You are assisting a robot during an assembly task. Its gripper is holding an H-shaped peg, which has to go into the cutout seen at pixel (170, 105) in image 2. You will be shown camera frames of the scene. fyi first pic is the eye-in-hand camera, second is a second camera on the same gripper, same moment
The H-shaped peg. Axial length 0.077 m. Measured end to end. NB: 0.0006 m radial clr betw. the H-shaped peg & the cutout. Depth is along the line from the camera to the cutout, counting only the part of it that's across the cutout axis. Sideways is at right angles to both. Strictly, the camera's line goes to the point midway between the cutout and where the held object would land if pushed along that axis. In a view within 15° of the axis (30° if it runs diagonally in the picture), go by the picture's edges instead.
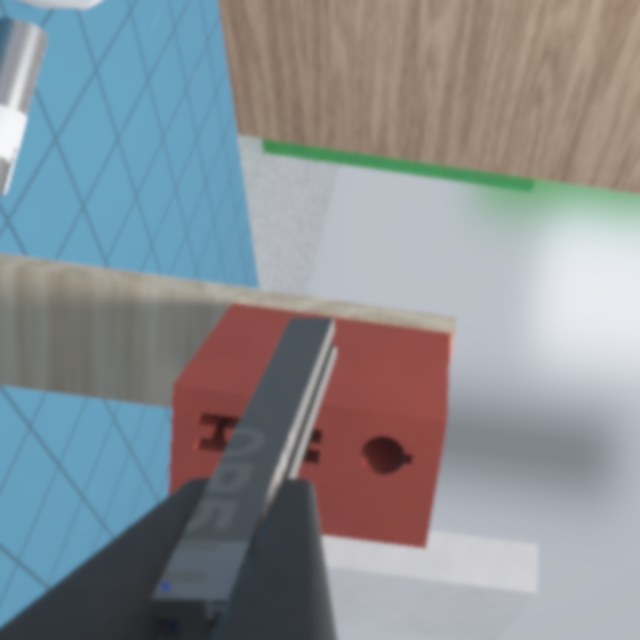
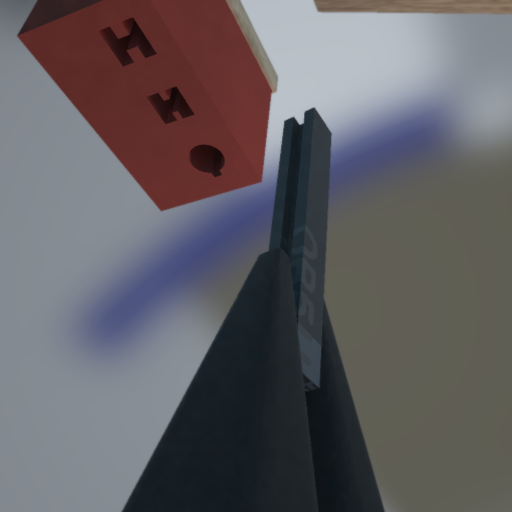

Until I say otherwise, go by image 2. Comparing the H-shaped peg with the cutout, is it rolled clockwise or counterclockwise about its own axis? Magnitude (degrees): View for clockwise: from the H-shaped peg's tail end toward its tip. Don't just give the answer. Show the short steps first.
Across its tip, its midline runs from (293, 133) to (323, 120)
Matched to the cutout, that would run from (292, 131) to (324, 122)
So it's rolled about 8° counterclockwise
=> 8° counterclockwise
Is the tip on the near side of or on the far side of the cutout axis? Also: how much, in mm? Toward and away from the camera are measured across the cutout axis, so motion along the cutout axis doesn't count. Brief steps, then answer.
Image 2: tip at (308, 126), cutout at (170, 105)
Image 1: tip at (313, 336), cutout at (300, 444)
Let g be the gap along the axis, d the offset away from image 2's camera, and s the offset to the right in image 2
s ≈ 38.2 mm
In image 2 it looks -6.6 mm out along the axis: 0.61 g + 0.78 d - 0.12 s = -6.6
In image 1 it looks -5.1 mm across the axis (right is positive): 0.91 d + 0.4 s = -5.1
Solving: g = 25.3 mm, d = -22.4 mm
=> 22.4 mm to the near side
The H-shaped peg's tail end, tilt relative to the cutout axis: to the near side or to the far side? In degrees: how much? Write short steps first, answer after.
Tip at (308, 126)
50 mm back along its center line: (295, 274)
If it were straight, that would be at (300, 272)
The difference has a component of 2.2 px to the far side
At about 3.06 px/mm, that's 2.2 / 3.06 = 0.7 mm
Its tail end leans asin(0.7 / 50) = 1° that way, so its tip points to the near side
=> 1° to the far side
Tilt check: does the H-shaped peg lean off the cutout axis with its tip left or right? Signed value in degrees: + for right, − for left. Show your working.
Tip at (308, 126)
50 mm back along its center line: (295, 274)
If it were straight, that would be at (300, 272)
The difference has a component of 4.5 px left
At about 4.62 px/mm, that's 4.5 / 4.62 = 1.0 mm
Its tail end leans asin(1.0 / 50) = 1° that way, so its tip points right
=> 1
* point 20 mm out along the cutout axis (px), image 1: (283, 492)
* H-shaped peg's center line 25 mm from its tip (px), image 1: (287, 399)
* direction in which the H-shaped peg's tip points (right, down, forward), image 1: [0.01, -0.32, 0.95]
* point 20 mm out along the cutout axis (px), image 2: (159, 148)
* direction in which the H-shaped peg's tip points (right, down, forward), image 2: [0.02, -0.81, 0.59]
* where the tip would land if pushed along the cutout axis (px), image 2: (310, 71)
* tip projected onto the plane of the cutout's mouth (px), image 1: (332, 291)
